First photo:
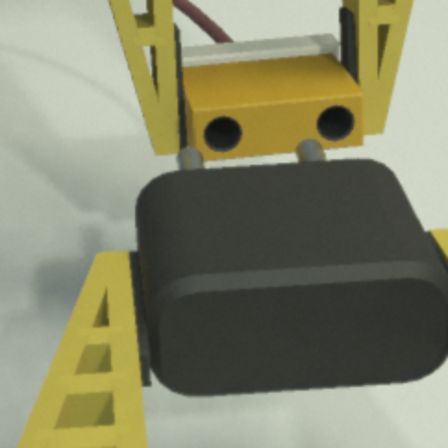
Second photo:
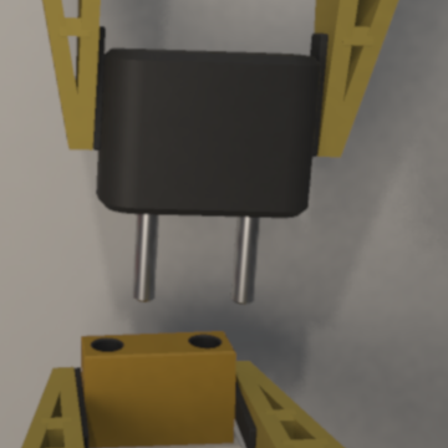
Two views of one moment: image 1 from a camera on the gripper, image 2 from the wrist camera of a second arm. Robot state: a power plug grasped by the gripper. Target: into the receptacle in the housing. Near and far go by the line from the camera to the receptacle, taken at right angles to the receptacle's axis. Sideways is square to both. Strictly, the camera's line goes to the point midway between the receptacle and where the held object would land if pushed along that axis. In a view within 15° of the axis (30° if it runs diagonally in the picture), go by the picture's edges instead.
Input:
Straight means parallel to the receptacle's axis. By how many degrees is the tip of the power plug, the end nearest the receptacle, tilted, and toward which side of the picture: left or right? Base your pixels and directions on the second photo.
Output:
3° to the left

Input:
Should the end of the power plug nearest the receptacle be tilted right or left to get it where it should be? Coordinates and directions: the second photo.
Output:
right

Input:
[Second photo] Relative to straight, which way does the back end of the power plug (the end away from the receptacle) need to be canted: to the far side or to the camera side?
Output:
Camera side

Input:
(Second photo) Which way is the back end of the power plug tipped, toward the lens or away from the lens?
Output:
Away from the lens

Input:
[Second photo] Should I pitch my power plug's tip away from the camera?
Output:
Yes.

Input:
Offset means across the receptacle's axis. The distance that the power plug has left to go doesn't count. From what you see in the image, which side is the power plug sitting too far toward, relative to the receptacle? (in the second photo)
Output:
The right

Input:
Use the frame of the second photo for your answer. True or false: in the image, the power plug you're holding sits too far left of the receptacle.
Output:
False
